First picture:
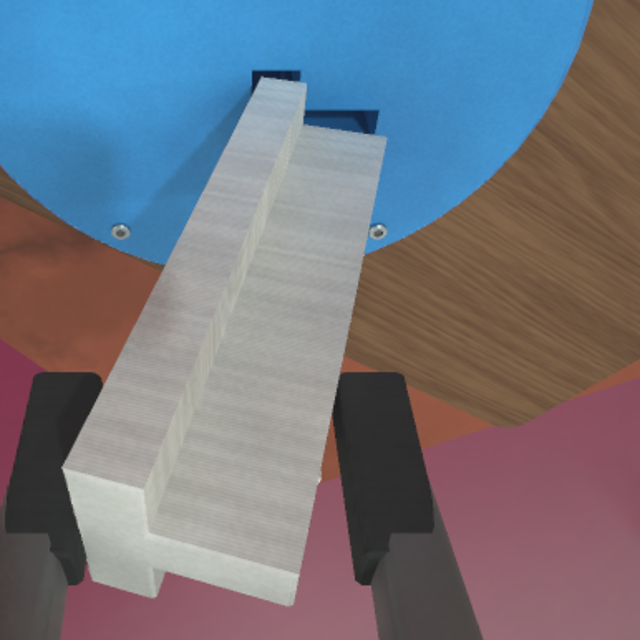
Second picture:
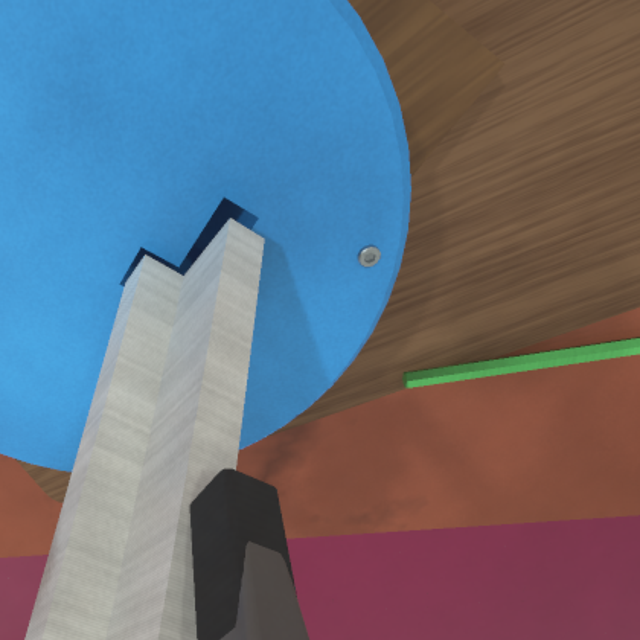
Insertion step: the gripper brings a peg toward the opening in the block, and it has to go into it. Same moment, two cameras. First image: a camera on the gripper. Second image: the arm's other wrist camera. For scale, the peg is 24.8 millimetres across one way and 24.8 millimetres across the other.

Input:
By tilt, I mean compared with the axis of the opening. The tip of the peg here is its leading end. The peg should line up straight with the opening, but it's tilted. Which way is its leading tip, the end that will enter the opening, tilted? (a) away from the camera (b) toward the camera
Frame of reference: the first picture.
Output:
a

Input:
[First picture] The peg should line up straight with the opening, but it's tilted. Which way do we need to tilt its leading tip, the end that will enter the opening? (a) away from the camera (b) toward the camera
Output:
b

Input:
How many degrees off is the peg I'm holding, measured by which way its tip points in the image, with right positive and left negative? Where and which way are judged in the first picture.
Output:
15°

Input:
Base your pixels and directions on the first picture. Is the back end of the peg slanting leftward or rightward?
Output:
It slants leftward.
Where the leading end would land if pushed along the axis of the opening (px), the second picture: (208, 258)
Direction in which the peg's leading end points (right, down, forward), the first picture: [0.28, -0.65, 0.71]
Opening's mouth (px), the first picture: (313, 127)

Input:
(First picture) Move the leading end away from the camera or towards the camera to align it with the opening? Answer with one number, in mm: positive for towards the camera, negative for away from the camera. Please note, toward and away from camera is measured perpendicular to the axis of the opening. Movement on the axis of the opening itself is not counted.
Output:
0
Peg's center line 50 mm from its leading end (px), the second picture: (170, 490)
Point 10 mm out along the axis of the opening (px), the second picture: (208, 287)
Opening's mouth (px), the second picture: (205, 262)
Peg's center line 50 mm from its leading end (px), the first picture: (262, 319)
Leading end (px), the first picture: (320, 142)
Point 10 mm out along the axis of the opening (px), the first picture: (318, 156)
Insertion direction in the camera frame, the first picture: [0.00, -0.71, 0.71]
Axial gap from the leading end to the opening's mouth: 5 mm
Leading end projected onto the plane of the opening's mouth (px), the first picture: (317, 128)

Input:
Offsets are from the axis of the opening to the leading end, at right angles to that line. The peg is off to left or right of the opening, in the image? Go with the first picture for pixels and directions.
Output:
Right

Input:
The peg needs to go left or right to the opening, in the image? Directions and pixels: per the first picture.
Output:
Left
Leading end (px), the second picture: (210, 271)

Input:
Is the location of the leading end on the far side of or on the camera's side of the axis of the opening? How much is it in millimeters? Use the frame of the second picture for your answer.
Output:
Camera's side, 1 mm

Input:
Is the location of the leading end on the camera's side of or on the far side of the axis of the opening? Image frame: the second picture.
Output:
Camera's side
